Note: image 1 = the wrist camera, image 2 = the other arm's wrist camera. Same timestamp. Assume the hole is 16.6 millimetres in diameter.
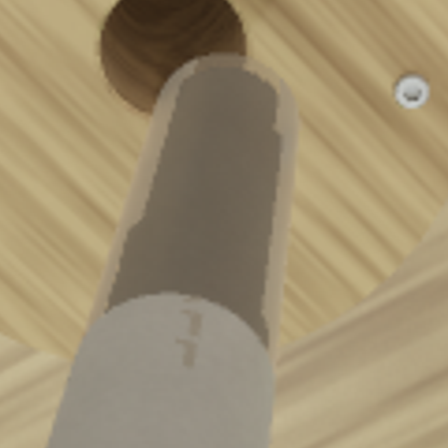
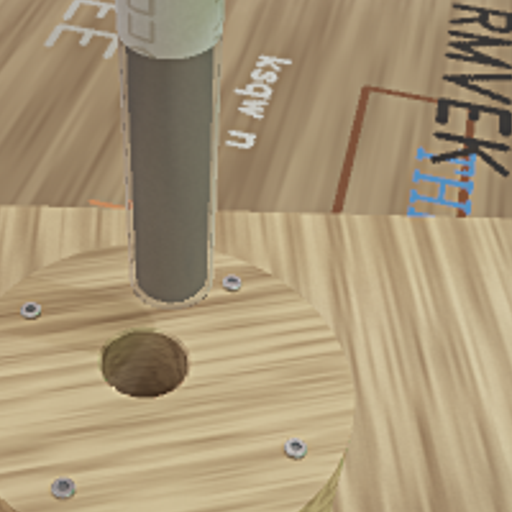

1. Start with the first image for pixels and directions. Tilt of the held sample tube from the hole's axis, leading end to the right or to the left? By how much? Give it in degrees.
5 degrees right

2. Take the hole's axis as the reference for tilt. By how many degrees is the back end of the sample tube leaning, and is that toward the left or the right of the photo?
5°, toward the left.

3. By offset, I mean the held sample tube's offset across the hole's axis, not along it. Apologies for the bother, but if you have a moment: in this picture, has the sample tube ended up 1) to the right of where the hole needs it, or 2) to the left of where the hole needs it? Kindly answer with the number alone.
1

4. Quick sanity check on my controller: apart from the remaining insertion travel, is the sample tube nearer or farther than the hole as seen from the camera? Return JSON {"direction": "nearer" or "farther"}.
{"direction": "farther"}

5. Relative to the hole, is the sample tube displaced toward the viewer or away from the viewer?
Away from the viewer
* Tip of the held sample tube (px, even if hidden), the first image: [227, 119]
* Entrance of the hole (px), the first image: [173, 50]
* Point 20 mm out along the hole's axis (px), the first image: [171, 113]
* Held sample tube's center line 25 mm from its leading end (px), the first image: [207, 217]
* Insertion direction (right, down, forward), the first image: [0.00, -0.43, 0.90]
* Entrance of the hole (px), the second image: [144, 361]
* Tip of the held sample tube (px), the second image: [171, 281]
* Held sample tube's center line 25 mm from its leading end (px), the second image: [170, 182]
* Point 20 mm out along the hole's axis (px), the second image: [147, 287]
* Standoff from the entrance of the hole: 17.6 mm
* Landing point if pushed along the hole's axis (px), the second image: [167, 345]
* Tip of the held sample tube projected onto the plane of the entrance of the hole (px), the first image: [224, 64]

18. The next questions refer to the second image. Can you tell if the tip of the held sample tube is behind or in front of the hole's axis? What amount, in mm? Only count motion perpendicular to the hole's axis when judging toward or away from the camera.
4.3 mm behind
